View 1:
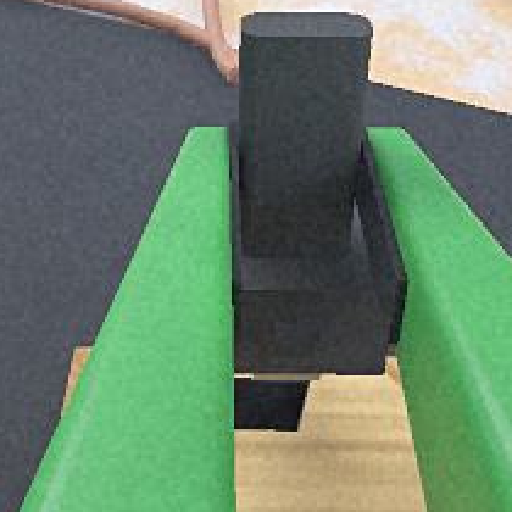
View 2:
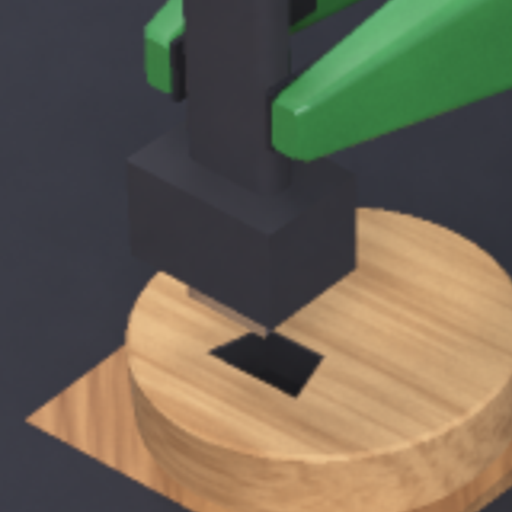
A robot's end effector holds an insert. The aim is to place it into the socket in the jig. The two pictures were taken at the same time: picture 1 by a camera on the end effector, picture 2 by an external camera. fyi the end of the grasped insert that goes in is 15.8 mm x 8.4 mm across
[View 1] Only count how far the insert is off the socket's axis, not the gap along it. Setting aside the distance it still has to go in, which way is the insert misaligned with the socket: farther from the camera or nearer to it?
Farther
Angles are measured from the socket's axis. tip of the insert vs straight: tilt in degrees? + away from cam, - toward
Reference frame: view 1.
+2°
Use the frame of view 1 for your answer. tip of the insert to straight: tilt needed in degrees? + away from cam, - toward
-2°
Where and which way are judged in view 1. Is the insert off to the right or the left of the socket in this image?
The right
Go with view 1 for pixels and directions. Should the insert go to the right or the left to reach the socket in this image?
The left
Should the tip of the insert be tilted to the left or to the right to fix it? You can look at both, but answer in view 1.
The tip should be tilted to the left.
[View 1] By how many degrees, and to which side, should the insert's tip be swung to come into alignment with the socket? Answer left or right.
2 degrees, left
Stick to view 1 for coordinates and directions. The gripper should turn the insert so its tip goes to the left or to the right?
So the tip goes to the left.
